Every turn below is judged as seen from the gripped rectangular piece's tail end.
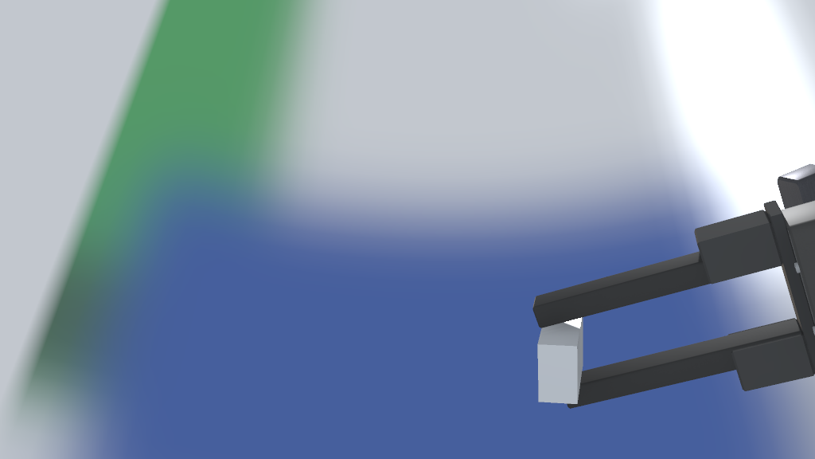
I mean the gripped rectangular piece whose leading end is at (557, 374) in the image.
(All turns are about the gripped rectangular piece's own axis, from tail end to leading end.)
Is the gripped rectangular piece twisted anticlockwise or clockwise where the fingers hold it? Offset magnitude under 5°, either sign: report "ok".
Anticlockwise

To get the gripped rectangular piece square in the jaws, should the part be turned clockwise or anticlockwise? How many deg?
18° clockwise
